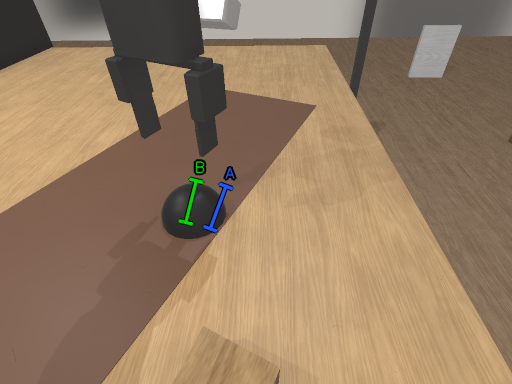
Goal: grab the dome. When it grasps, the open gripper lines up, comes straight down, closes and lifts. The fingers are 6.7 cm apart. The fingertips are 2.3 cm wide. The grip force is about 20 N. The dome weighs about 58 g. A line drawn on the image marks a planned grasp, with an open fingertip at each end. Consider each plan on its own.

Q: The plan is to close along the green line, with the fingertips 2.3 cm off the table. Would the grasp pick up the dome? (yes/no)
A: no

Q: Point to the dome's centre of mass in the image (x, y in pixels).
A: (192, 205)

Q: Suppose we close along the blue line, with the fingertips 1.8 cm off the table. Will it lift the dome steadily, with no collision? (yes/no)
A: no
